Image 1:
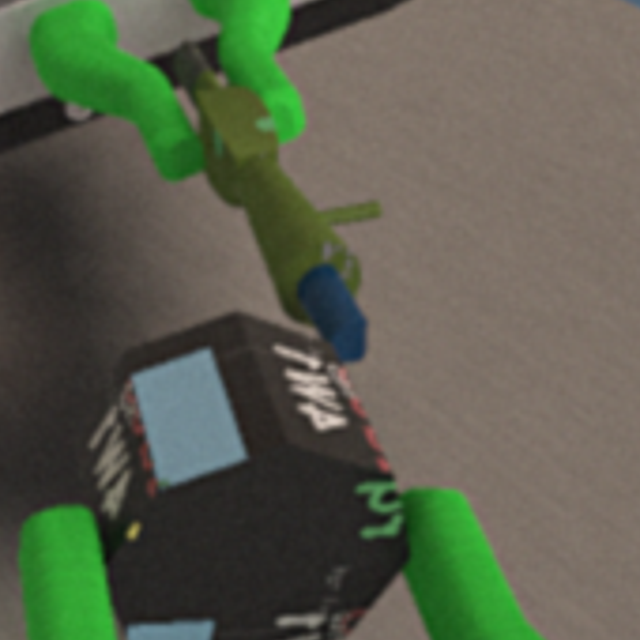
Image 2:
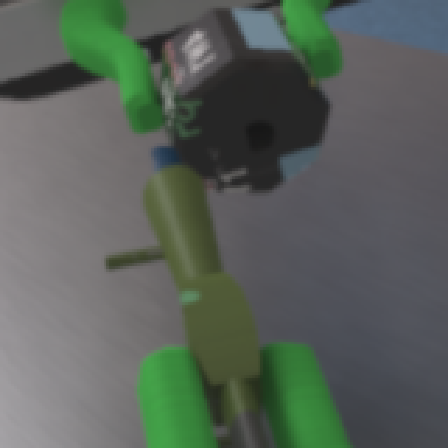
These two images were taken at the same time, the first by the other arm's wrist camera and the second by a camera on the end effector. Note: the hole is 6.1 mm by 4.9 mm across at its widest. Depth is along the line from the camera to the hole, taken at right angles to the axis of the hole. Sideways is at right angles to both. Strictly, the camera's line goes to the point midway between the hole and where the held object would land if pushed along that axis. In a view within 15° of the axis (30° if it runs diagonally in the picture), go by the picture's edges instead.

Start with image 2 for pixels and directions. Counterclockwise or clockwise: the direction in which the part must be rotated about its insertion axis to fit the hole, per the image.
counterclockwise
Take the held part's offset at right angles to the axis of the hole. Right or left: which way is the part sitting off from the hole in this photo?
left
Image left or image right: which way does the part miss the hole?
Image left
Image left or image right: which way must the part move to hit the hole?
Image right
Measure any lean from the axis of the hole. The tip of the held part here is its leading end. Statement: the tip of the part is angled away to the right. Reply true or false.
false
